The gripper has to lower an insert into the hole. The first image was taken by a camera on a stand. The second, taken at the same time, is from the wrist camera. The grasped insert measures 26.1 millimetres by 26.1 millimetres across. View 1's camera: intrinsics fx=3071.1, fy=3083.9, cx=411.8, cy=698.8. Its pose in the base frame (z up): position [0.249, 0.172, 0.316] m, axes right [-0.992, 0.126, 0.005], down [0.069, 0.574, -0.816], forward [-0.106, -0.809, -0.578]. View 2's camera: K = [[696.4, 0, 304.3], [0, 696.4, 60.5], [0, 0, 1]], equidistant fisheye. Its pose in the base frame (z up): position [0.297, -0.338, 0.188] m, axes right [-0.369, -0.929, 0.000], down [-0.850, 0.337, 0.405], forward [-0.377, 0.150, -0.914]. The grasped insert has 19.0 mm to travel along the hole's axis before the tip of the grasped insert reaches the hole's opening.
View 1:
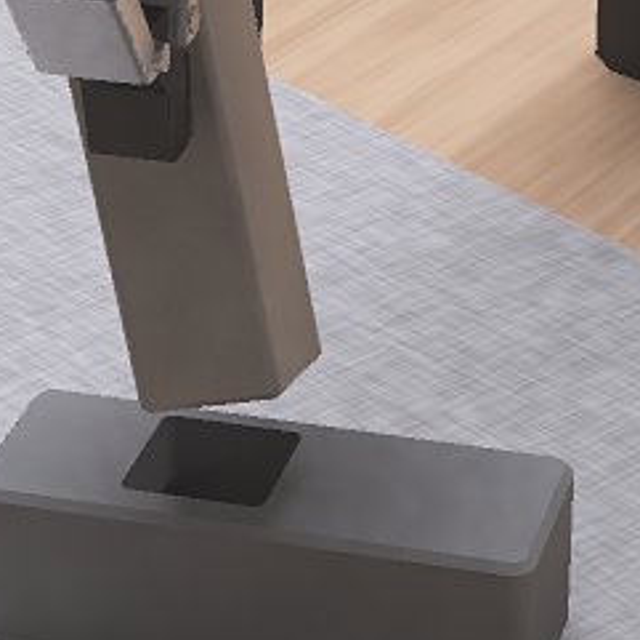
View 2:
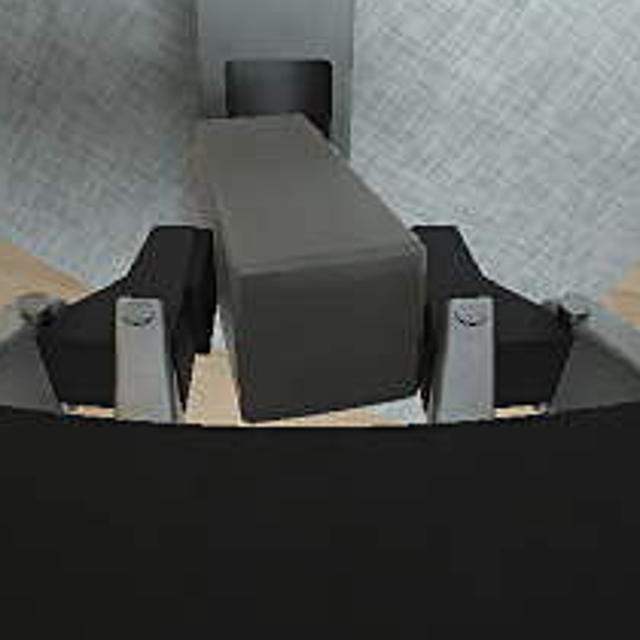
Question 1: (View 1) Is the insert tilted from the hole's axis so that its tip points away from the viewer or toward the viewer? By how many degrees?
Toward, 16.5°
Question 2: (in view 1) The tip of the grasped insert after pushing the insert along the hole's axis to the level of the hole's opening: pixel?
(236, 480)
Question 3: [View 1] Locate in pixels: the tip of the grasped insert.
(233, 386)
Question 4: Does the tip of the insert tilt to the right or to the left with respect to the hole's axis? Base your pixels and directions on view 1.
Right
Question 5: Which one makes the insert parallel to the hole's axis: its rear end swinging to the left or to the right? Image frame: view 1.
Right
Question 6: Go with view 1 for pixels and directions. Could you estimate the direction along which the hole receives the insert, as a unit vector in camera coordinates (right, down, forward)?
[-0.01, 0.82, 0.58]
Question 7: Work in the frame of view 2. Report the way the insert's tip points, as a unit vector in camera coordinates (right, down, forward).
[-0.21, -0.16, 0.96]
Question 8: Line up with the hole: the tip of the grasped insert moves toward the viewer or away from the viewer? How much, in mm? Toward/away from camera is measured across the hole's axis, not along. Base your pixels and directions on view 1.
Away, 7.4 mm
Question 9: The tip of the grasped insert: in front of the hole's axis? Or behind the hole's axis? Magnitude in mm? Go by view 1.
In front, 7.4 mm
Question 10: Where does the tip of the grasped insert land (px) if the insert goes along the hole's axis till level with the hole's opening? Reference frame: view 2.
(256, 129)
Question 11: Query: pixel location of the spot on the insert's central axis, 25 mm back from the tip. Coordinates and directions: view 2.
(269, 208)
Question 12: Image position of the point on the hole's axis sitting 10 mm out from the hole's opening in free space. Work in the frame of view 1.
(210, 411)
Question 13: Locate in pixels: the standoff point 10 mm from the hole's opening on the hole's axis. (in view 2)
(277, 127)
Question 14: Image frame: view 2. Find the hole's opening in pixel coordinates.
(278, 108)
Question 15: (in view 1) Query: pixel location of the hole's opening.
(212, 459)
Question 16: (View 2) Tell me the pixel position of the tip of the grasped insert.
(252, 169)
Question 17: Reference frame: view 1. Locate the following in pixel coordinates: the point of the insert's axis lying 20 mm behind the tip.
(210, 274)
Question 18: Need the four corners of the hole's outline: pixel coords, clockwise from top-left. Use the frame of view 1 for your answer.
(165, 414), (304, 433), (262, 508), (117, 487)
